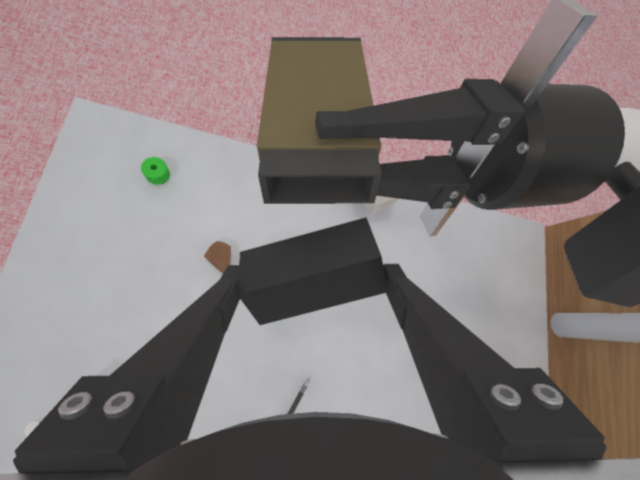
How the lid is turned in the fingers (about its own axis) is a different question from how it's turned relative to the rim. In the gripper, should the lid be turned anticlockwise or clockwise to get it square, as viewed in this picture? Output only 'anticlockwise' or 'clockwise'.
clockwise
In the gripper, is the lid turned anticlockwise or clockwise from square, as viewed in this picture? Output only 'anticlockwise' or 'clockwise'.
anticlockwise
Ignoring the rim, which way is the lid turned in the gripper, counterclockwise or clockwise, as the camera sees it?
It's turned counterclockwise in the gripper.
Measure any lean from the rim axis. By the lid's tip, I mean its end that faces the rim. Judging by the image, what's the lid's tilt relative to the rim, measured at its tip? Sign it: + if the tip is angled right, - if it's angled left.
-7°
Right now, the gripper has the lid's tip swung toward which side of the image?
Left
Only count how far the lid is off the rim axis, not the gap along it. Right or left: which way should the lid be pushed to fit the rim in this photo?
It should be pushed to the right.
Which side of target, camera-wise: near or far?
Far.
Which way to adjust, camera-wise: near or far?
Near.
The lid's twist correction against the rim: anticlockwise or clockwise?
The twist correction is clockwise.
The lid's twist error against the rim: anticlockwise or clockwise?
The twist error is anticlockwise.
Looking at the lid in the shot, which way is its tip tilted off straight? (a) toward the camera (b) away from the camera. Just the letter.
b
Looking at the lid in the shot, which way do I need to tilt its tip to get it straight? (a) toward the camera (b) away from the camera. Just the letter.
a
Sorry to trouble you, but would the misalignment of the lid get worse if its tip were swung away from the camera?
Yes
